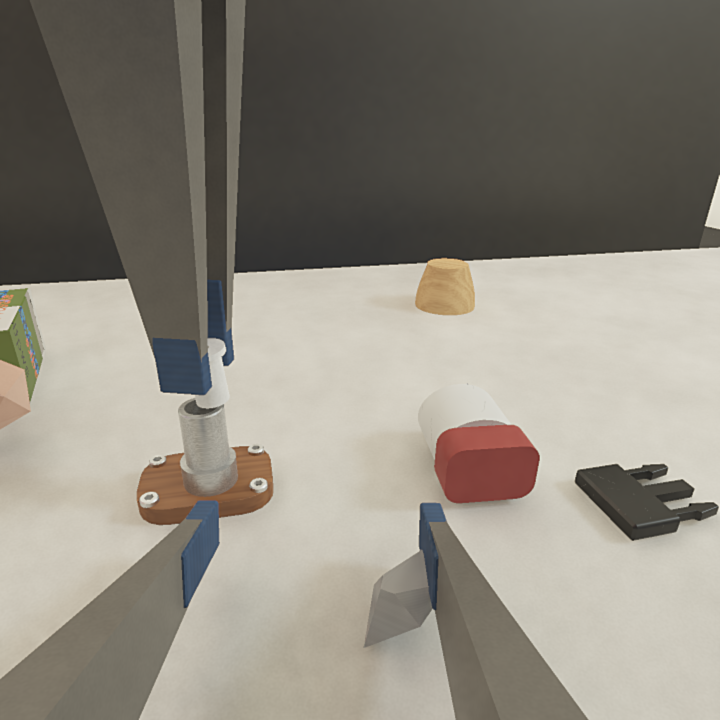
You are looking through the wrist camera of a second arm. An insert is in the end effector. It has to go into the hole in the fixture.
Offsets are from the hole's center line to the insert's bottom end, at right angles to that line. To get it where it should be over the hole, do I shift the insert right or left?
left

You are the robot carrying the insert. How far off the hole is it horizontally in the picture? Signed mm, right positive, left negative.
+4.3 mm

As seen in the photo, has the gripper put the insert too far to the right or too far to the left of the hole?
It has put it too far to the right.

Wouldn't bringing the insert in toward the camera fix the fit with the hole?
No

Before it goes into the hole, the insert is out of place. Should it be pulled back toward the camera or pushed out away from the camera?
Pushed out

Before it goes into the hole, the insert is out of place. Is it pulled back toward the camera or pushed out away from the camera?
Pulled back

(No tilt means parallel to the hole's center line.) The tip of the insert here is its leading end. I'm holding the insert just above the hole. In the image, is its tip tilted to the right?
Yes

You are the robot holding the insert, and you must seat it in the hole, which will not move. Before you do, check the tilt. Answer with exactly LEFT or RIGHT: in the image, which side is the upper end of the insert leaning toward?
LEFT

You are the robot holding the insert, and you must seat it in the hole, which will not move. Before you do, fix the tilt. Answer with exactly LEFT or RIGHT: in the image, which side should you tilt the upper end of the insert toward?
RIGHT
